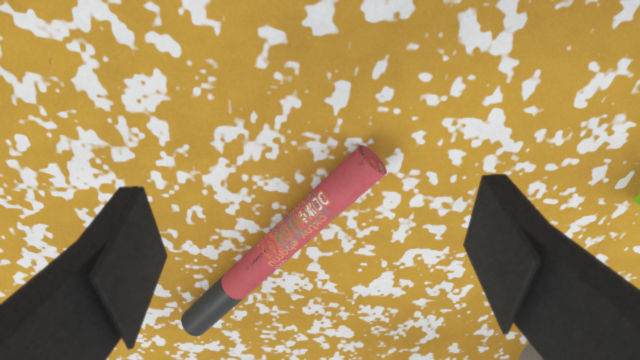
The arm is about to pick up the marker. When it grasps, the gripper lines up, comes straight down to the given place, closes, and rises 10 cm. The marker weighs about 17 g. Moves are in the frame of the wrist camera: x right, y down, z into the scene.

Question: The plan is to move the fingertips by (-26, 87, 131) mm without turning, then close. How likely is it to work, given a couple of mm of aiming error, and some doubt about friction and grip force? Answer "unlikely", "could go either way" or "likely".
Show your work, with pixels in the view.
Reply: Open fingertips: (204, 349) and (342, 343)
Their height above the table: 12 mm
Way in: clear.
Between the pads: nothing. They close 4 mm to the side of it.
Answer: unlikely

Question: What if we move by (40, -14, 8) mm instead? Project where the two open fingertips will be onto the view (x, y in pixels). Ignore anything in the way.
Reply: (315, 169) and (605, 160)

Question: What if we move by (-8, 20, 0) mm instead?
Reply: (124, 303) and (439, 291)
